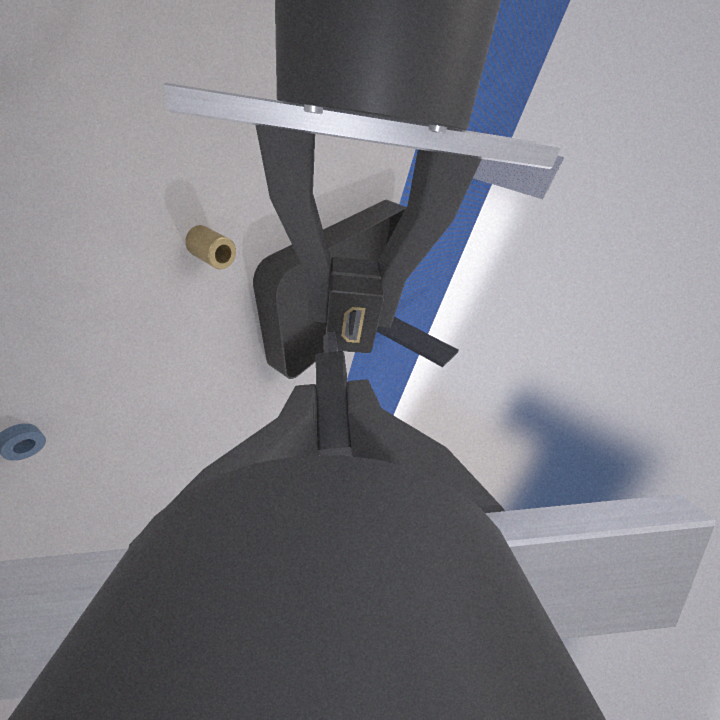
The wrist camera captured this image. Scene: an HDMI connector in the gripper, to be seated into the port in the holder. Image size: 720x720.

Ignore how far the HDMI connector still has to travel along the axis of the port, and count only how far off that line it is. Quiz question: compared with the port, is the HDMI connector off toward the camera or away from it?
Away from it
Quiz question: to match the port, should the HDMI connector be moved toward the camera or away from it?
Toward it
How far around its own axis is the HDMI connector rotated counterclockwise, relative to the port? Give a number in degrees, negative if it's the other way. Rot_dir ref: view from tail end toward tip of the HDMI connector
9.8
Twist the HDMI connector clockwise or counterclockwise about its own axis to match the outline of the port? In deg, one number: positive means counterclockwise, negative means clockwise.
-9.8
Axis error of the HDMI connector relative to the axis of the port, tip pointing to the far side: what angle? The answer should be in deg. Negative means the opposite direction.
-10.8
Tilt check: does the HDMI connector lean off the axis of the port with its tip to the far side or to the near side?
Near side
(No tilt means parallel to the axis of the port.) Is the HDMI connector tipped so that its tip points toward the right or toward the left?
Its tip points toward the left.
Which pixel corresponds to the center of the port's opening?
(352, 325)
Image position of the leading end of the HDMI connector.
(330, 343)
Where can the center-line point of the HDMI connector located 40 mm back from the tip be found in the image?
(336, 449)
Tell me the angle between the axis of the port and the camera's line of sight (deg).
40.6 deg
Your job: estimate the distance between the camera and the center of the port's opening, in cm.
12.0 cm
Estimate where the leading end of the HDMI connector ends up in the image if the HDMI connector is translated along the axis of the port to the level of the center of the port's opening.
(331, 337)
